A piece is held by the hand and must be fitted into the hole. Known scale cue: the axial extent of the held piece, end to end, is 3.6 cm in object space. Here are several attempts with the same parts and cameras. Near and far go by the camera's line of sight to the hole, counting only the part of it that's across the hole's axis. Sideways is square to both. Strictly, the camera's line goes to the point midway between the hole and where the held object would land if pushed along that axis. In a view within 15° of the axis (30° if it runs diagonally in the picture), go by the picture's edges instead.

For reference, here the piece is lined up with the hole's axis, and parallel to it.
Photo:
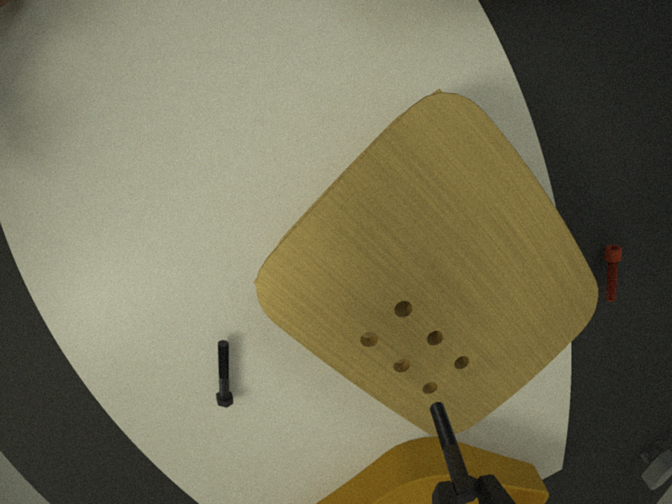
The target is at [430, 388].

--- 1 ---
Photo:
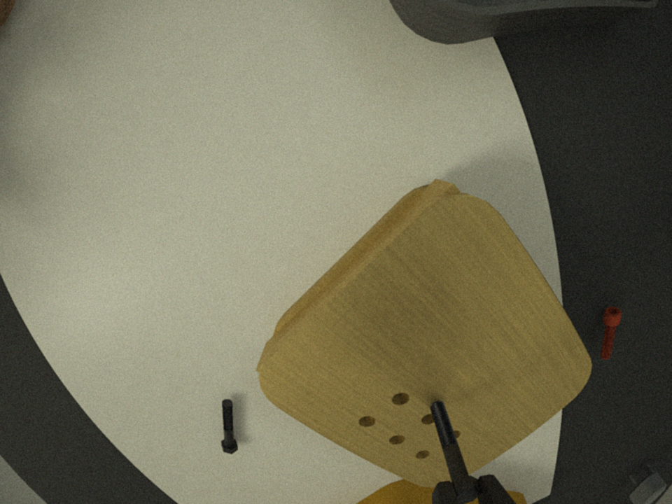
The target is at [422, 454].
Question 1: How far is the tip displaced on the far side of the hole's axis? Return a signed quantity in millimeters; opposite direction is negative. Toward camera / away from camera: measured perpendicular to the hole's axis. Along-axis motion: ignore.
-26.2
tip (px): [436, 405]
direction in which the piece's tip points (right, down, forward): [0.02, -0.30, 0.96]
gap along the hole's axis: 0.2 mm

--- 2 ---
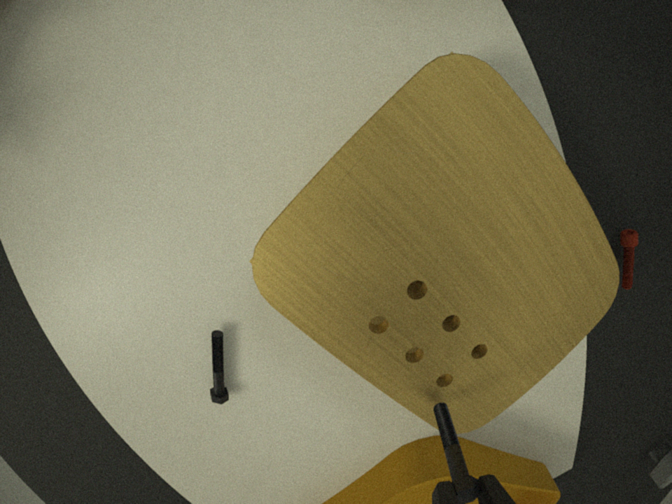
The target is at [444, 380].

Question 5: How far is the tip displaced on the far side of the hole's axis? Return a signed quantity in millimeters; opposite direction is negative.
8.7
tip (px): [440, 407]
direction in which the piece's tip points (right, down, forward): [0.06, -0.27, 0.96]
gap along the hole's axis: 2.4 mm
